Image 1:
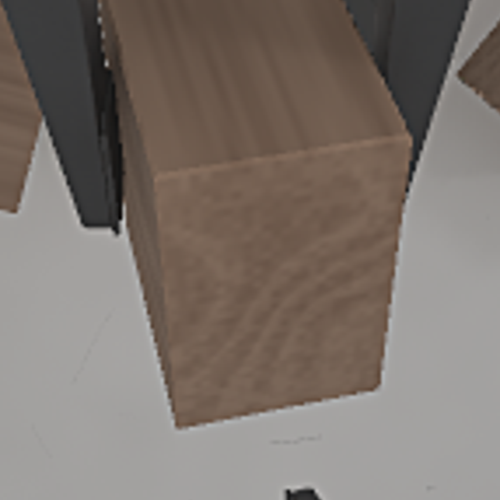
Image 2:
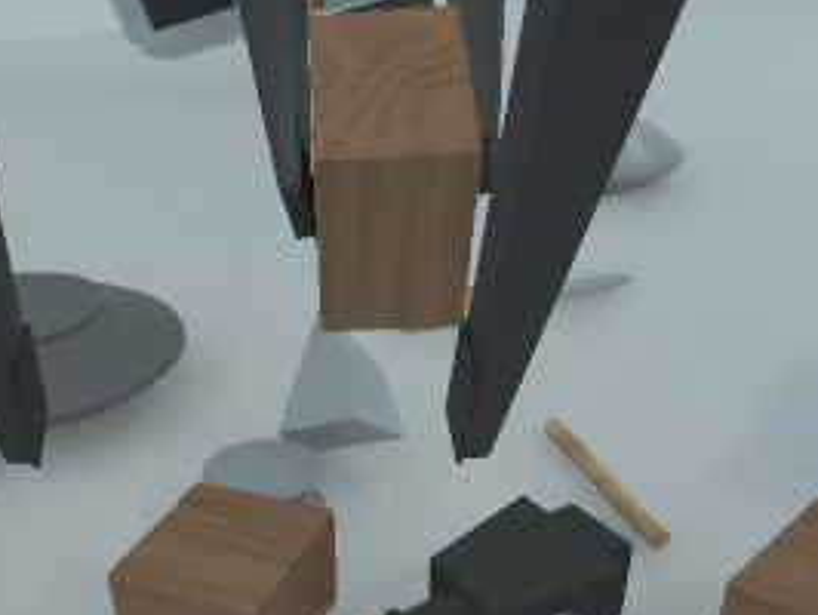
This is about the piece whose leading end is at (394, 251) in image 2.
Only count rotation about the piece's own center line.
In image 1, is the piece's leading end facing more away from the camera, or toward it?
Away

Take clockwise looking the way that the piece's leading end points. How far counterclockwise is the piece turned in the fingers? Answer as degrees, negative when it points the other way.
13

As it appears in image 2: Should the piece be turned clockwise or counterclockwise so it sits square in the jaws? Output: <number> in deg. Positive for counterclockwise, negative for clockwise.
13

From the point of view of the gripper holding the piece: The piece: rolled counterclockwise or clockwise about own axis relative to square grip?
Counterclockwise
